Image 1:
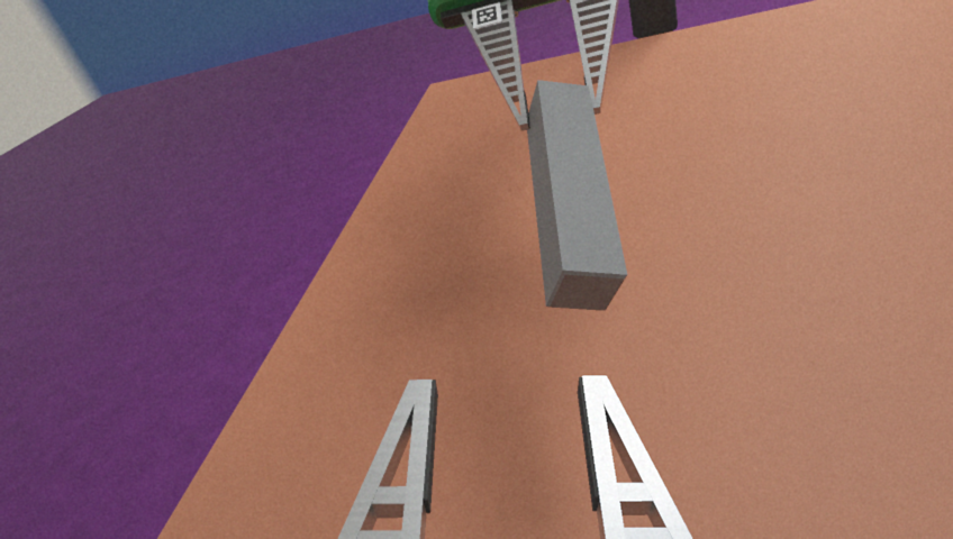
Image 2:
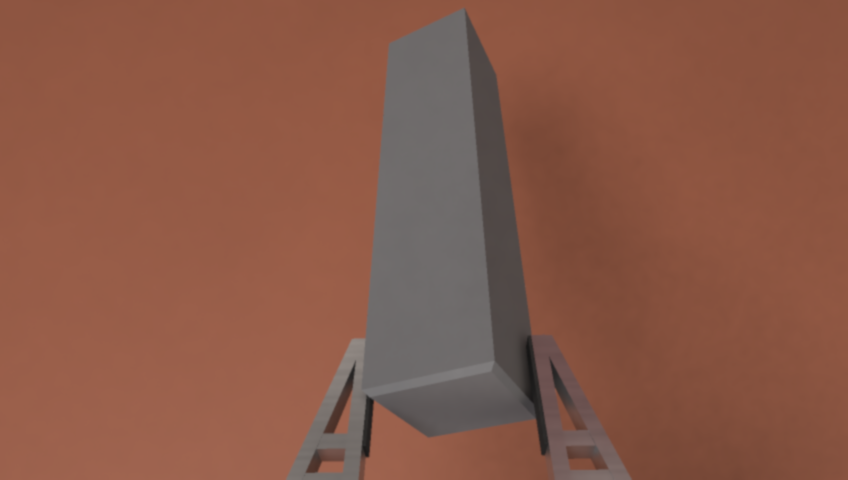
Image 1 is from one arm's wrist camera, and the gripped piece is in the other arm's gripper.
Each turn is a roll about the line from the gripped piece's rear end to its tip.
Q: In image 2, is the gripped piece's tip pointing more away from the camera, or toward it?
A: away

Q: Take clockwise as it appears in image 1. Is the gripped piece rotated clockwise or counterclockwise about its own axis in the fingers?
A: clockwise

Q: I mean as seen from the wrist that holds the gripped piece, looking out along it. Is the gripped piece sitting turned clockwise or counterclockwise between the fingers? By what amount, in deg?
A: counterclockwise, 24.4 deg
